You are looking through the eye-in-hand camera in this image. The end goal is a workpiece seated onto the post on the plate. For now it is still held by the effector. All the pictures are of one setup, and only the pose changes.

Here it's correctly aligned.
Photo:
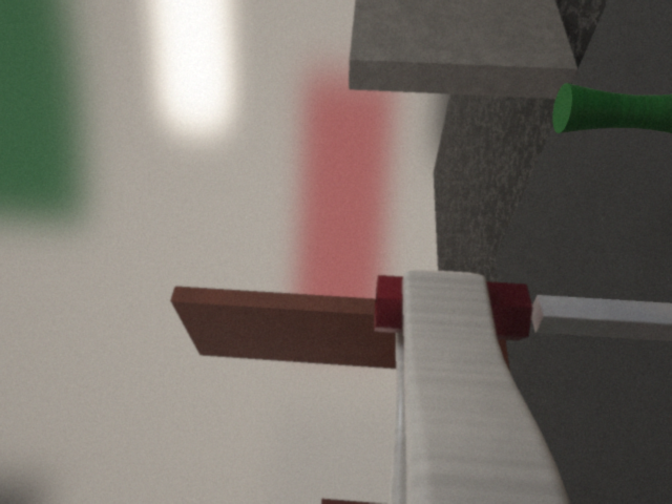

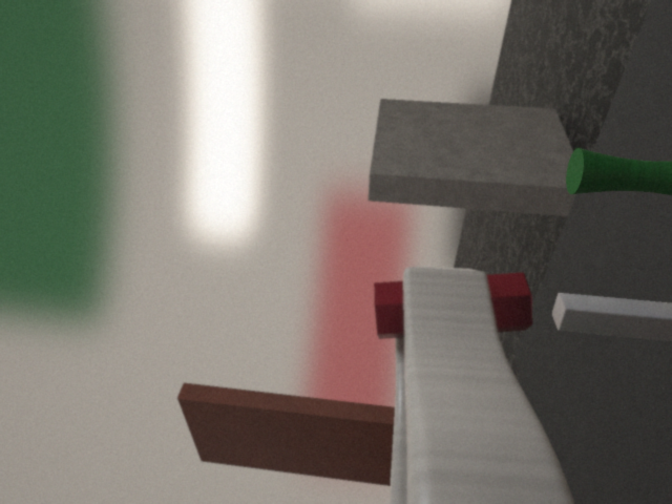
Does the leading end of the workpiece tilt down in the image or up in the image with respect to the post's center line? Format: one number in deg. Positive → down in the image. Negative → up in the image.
-9

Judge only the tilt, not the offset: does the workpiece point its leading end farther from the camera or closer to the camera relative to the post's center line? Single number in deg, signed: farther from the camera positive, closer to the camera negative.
-2

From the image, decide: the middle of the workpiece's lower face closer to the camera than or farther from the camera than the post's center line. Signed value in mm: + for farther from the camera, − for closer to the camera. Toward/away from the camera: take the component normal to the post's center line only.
-1.1

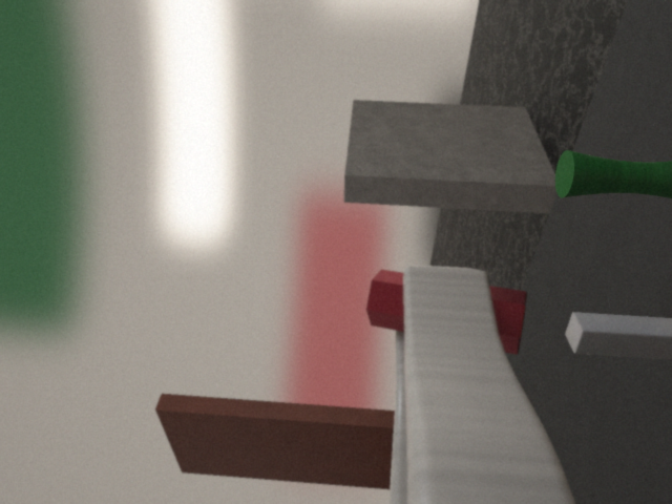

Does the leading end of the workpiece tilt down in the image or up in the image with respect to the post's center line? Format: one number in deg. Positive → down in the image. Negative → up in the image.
+7

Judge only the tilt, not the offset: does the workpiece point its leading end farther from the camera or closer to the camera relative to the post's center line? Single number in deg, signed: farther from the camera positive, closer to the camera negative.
-19

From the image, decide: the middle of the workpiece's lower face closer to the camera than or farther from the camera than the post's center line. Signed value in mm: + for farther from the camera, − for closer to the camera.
+3.3

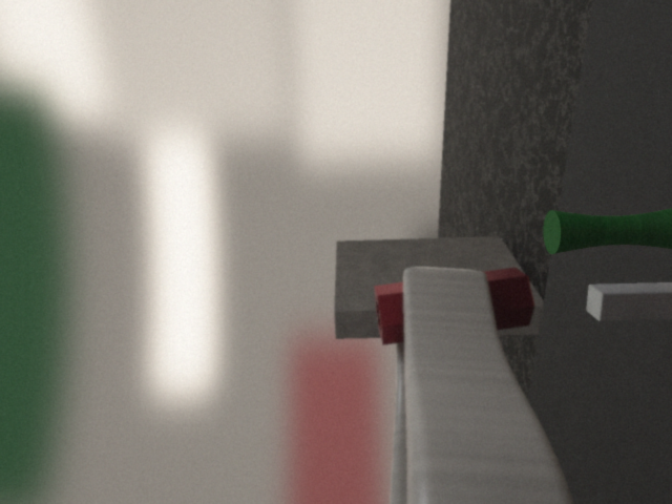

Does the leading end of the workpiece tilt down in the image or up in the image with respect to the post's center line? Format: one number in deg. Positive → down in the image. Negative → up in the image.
-6

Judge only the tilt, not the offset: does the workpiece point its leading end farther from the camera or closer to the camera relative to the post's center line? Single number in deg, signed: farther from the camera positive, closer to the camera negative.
+1

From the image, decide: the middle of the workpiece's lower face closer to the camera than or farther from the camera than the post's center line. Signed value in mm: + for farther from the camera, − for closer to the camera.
+5.9

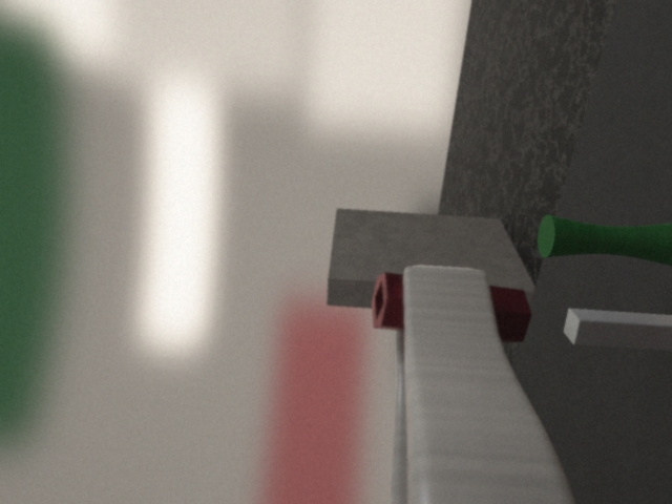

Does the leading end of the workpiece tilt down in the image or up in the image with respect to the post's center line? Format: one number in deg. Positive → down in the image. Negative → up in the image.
+3

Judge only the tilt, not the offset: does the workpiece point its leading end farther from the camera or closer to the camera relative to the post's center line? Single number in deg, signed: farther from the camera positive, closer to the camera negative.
+10

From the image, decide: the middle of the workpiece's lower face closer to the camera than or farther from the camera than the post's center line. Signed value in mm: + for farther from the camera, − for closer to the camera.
+3.1

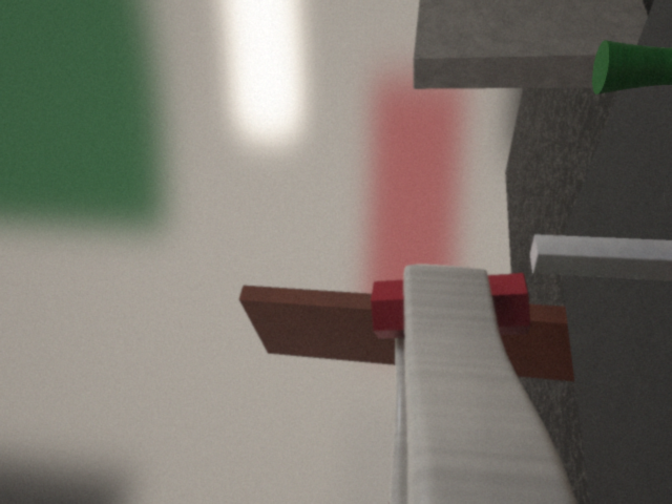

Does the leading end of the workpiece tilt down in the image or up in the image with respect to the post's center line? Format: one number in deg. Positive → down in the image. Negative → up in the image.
-7

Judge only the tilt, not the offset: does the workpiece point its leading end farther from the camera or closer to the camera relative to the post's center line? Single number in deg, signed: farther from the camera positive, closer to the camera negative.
-4

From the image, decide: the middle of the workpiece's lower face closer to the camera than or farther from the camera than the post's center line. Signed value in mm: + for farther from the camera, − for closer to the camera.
+0.7
